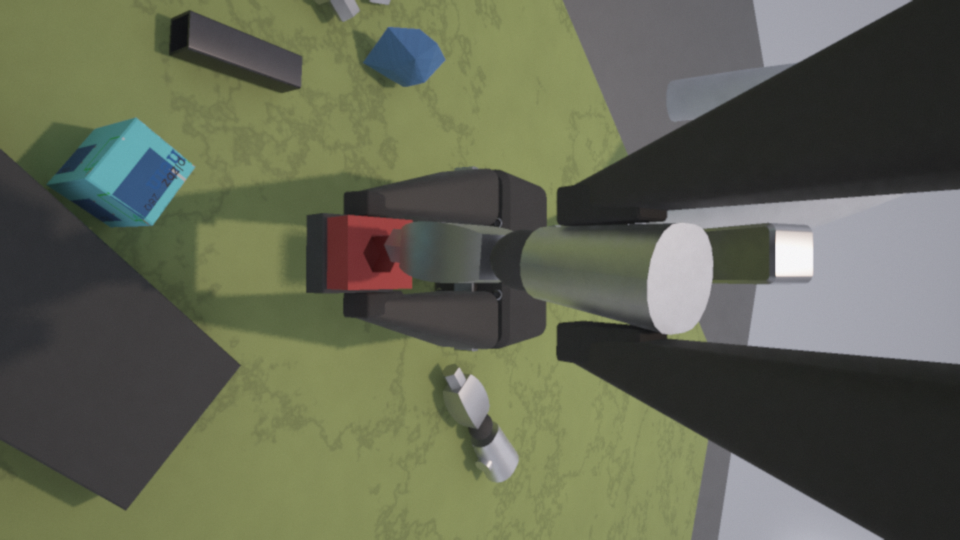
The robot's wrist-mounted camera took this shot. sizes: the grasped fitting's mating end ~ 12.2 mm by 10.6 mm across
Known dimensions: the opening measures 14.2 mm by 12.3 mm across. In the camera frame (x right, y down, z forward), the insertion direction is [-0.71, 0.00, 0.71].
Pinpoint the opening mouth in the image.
(381, 253)
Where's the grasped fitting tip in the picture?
(399, 245)
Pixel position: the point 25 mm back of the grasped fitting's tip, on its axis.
(450, 251)
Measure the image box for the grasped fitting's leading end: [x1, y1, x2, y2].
[385, 229, 412, 261]
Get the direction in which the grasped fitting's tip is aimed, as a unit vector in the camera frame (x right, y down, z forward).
[-0.70, -0.10, 0.71]
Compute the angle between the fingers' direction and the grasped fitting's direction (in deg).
7
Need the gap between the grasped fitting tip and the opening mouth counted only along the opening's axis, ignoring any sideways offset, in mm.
5.8
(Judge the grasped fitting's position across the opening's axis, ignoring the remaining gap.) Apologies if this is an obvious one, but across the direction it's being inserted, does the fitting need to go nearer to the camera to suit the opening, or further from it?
nearer
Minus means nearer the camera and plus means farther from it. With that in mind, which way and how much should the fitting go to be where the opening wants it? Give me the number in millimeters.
-2.9 mm
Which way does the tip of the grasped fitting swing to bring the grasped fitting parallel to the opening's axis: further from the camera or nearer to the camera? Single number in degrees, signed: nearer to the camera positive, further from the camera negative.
1
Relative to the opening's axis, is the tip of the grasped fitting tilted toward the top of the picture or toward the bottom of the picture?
Up
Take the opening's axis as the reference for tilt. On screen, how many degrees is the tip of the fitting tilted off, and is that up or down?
6°, up
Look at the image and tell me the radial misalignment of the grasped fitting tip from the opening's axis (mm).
3.7
